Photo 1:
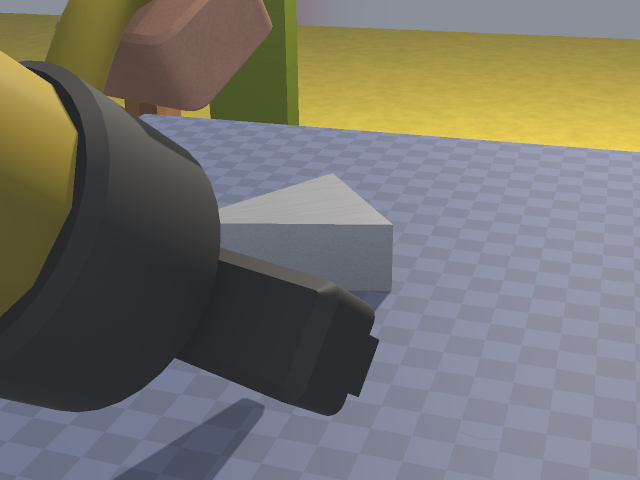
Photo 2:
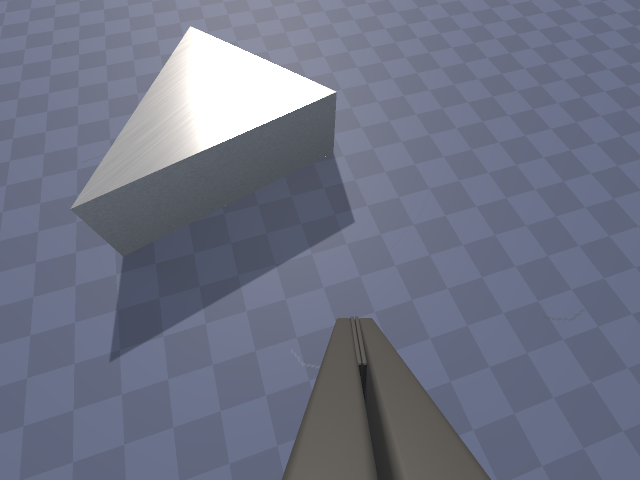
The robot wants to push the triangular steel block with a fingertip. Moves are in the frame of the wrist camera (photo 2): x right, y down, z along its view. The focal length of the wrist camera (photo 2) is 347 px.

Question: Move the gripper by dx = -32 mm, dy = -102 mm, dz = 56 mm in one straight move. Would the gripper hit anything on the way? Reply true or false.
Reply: true
